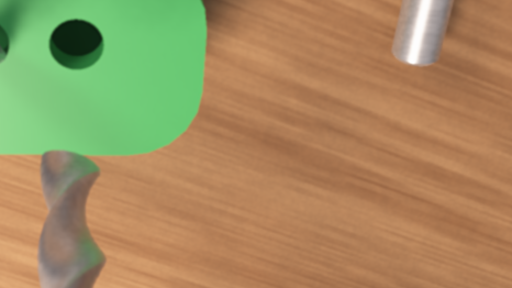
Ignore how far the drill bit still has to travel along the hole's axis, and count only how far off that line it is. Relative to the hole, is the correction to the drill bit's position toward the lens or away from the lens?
Toward the lens

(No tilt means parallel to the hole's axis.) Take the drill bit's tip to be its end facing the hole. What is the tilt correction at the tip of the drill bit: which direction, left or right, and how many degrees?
Right, 1.8°

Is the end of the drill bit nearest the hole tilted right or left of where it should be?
left
